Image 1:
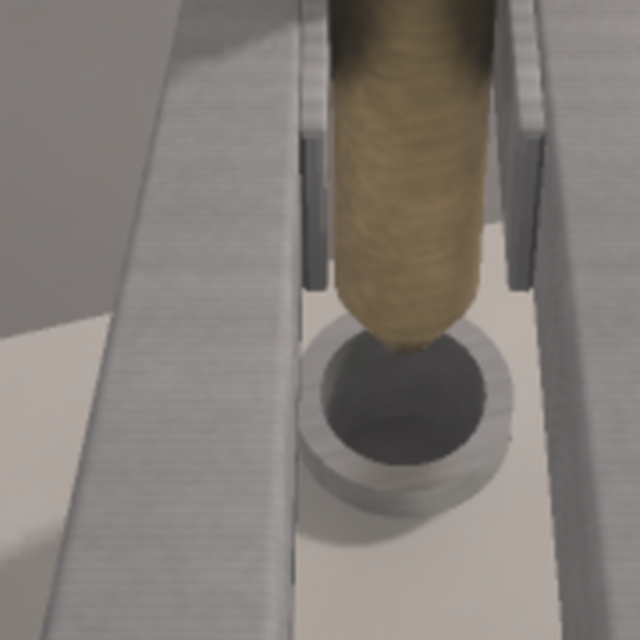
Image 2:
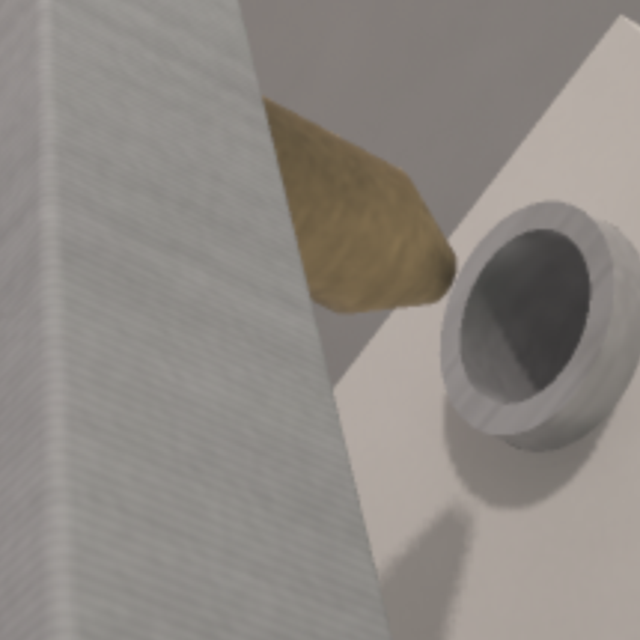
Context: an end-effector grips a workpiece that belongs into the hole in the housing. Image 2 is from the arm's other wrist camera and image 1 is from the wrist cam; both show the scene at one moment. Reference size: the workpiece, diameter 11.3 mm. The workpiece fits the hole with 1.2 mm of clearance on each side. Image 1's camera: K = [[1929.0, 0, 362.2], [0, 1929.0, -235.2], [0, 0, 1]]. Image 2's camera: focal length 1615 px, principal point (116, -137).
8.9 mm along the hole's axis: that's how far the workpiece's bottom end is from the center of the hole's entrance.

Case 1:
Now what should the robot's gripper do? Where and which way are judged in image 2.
It's lined up and straight, so guide it straight in.
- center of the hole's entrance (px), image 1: (403, 392)
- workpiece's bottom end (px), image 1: (405, 330)
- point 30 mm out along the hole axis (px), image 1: (408, 145)
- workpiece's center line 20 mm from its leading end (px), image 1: (409, 158)
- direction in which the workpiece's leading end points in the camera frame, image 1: [0.00, 0.80, 0.60]
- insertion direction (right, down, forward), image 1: [0.00, 0.79, 0.61]
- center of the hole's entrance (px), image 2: (522, 314)
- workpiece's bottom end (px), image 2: (435, 274)
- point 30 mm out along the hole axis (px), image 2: (204, 155)
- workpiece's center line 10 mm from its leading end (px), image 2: (329, 221)
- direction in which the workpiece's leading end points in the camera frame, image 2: [0.82, 0.47, 0.33]
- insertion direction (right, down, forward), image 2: [0.82, 0.46, 0.34]
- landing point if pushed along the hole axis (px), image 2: (524, 319)
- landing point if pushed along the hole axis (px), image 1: (403, 397)
